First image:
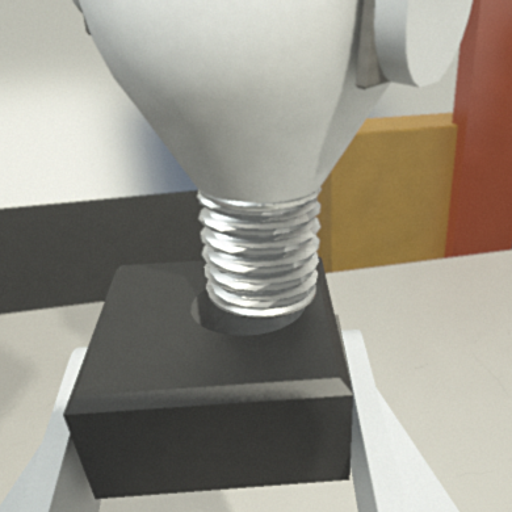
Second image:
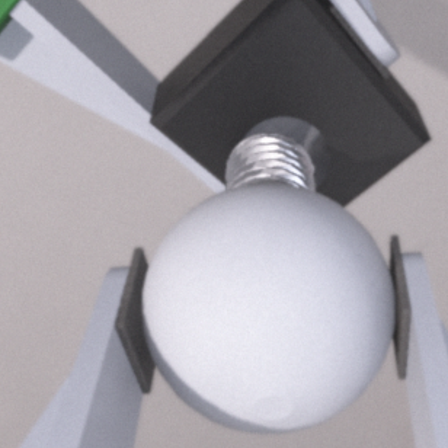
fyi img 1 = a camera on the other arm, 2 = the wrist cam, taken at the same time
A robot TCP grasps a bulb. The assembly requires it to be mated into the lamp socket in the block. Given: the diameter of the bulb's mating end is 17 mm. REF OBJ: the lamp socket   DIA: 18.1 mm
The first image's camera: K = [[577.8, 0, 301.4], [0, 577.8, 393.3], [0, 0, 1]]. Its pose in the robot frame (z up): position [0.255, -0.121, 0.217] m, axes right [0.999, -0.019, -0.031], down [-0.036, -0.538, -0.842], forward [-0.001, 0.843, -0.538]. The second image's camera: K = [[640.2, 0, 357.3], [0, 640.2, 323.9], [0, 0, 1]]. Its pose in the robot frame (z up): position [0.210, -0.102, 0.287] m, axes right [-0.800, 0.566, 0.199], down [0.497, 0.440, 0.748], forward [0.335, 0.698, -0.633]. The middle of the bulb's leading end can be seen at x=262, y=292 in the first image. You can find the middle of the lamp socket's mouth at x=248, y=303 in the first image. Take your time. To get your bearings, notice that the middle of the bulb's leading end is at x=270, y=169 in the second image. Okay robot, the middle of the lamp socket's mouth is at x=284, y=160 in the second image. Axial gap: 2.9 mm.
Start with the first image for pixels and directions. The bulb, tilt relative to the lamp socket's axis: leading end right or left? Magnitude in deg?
2.4 degrees left

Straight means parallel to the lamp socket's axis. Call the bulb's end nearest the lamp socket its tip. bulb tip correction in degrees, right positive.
2.4

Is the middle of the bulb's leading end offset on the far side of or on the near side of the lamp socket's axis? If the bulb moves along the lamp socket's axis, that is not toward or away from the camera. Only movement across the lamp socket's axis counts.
near side

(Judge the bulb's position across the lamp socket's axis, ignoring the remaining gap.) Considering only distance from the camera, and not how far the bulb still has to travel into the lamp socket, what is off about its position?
It is too close to the camera
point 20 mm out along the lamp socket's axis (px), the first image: x=236, y=175
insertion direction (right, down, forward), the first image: [0.03, 0.77, 0.63]
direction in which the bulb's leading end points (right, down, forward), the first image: [-0.02, 0.78, 0.63]
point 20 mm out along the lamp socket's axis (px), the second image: x=290, y=218
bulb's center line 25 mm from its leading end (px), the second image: x=271, y=251
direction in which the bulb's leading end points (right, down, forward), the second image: [-0.10, -0.72, 0.69]
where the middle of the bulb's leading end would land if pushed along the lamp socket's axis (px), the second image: x=270, y=161
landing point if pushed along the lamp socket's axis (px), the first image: x=263, y=308
